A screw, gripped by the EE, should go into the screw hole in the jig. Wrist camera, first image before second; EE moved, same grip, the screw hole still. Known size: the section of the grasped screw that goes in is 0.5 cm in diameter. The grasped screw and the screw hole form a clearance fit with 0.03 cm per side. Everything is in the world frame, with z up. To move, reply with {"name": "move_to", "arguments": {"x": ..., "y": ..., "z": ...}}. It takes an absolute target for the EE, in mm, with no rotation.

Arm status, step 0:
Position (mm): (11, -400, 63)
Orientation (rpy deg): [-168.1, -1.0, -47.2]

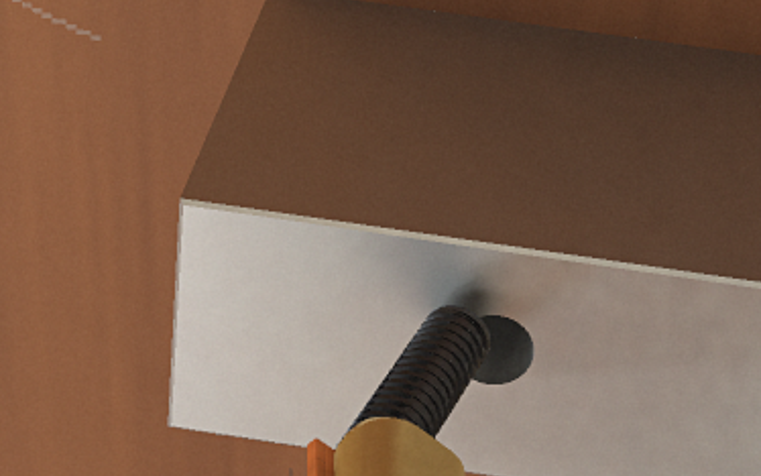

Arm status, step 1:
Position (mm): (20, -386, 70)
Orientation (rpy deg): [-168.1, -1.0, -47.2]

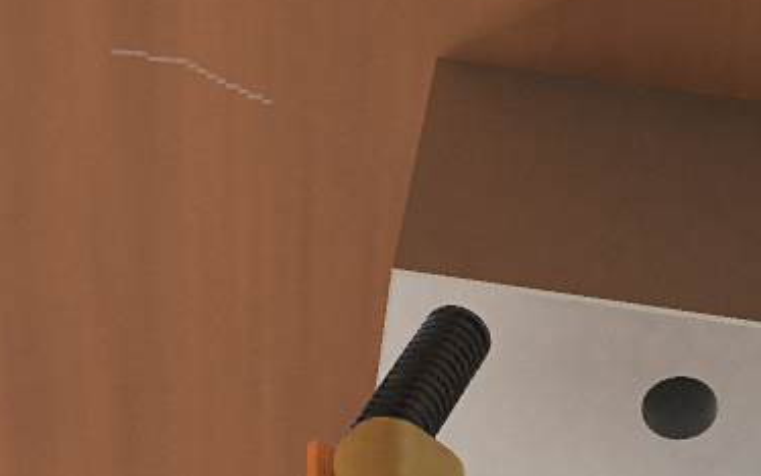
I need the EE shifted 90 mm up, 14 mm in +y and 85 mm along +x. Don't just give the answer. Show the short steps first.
Now at (20, -386, 70)
Move by (85, 14, 90)
x: 20 + 85 = 105
y: -386 + 14 = -372
z: 70 + 90 = 160
Answer: {"name": "move_to", "arguments": {"x": 105, "y": -372, "z": 160}}

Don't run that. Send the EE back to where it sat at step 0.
{"name": "move_to", "arguments": {"x": 11, "y": -400, "z": 63}}
